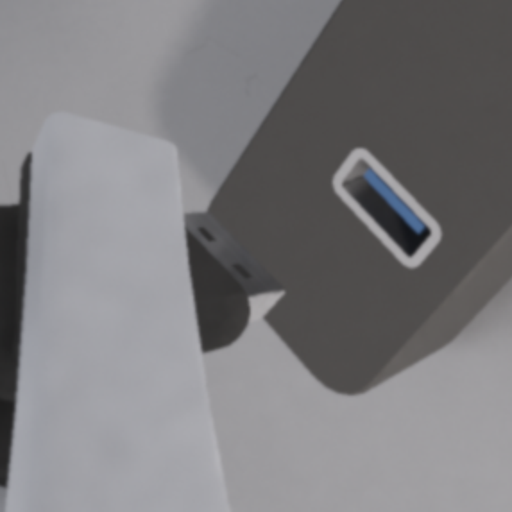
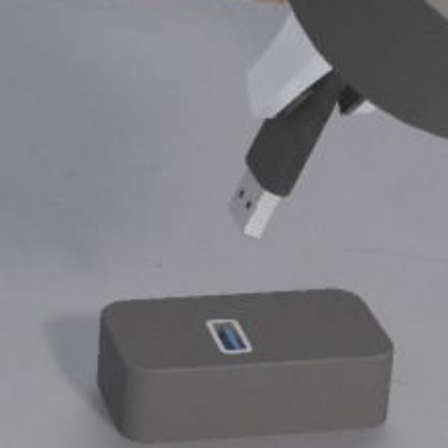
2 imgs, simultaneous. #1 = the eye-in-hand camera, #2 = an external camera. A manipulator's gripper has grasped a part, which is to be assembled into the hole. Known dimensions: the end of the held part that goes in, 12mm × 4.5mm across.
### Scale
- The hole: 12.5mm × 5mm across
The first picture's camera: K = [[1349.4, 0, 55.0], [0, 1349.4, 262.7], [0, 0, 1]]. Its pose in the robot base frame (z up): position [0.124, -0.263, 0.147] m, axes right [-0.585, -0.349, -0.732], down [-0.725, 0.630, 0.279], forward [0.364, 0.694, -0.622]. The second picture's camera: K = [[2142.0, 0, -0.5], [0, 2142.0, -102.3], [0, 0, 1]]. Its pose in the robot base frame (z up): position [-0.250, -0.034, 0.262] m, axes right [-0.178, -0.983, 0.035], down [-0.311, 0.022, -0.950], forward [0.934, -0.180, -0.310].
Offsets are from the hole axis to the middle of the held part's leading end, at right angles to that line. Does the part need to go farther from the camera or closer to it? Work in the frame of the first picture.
Farther from the camera, by 1.0 mm.

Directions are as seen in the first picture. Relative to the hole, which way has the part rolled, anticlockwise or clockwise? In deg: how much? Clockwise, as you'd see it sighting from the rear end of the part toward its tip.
Anticlockwise, 2°

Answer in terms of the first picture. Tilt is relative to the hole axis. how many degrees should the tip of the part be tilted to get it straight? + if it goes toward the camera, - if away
+21°

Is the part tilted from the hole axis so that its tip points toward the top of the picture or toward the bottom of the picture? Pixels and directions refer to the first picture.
Down

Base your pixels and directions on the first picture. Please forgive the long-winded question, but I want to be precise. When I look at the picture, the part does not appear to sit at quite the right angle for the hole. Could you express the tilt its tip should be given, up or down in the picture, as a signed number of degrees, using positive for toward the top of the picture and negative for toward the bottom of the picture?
+6°
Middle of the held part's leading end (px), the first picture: (233, 265)
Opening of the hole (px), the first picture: (385, 207)
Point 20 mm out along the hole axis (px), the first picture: (278, 254)
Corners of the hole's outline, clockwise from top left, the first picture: (361, 156), (433, 231), (410, 259), (340, 184)
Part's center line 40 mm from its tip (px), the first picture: (23, 296)
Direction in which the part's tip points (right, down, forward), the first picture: [0.53, -0.06, 0.85]
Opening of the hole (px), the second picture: (229, 336)
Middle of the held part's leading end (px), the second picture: (242, 223)
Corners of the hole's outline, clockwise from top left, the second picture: (211, 323), (232, 321), (247, 349), (226, 350)
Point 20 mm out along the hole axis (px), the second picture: (235, 257)
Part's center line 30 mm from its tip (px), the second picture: (301, 109)
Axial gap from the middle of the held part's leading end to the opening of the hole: 28.0 mm
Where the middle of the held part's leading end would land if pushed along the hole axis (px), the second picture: (234, 335)
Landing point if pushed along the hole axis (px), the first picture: (389, 198)
